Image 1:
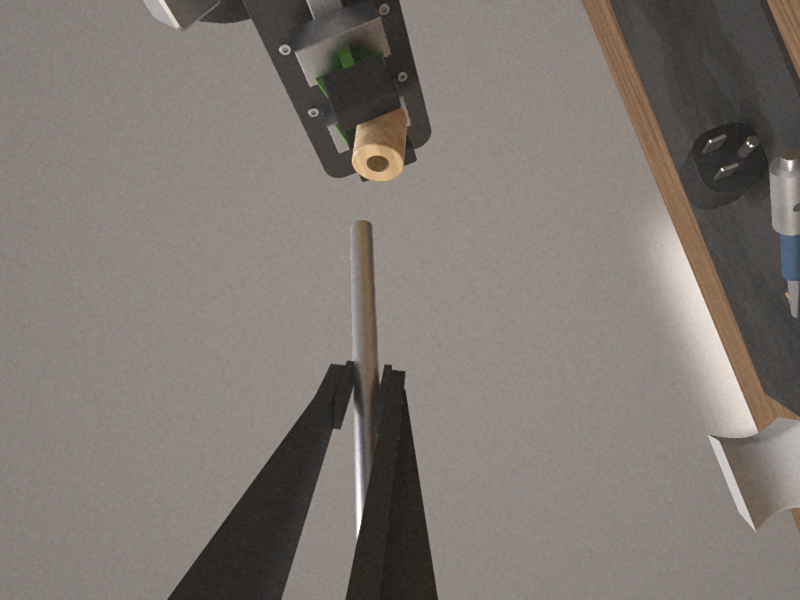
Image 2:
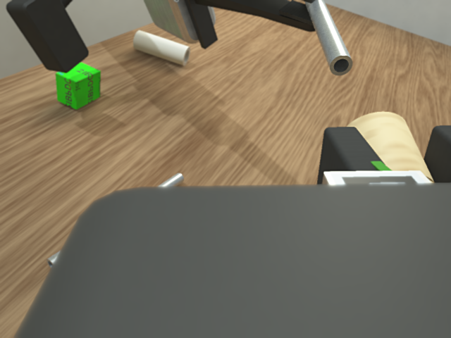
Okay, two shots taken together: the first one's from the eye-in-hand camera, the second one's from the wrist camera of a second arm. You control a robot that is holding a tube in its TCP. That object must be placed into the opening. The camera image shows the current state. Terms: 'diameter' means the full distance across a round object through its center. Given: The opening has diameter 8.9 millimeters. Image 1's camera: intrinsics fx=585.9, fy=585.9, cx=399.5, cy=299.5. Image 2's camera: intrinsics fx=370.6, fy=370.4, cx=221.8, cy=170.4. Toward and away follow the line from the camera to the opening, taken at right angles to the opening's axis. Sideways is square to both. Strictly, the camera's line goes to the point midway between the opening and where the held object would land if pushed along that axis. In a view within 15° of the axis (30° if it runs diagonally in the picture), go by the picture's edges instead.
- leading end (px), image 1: (361, 226)
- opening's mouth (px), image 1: (377, 163)
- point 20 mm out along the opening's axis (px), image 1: (373, 204)
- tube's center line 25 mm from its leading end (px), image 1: (363, 287)
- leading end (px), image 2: (341, 65)
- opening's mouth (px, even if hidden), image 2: (371, 135)
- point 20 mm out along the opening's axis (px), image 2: (355, 93)
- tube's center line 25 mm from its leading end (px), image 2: (328, 35)
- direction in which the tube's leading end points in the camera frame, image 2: [-0.03, 0.69, -0.72]
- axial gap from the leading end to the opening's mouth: 32 mm
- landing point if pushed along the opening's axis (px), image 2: (364, 130)
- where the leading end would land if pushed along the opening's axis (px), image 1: (369, 159)

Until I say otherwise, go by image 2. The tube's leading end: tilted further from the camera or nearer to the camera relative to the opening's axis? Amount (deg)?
6.8 deg nearer

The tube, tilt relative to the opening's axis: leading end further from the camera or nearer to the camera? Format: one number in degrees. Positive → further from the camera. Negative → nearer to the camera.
-6.8

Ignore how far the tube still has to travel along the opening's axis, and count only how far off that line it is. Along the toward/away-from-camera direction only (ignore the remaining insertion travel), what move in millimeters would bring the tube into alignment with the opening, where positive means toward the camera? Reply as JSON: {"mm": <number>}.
{"mm": -4}

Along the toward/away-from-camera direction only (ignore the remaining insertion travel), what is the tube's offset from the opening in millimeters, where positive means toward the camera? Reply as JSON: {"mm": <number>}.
{"mm": 4}

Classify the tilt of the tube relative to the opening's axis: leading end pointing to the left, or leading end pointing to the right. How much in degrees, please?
1.6 deg right

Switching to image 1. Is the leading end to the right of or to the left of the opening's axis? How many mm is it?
3 mm left
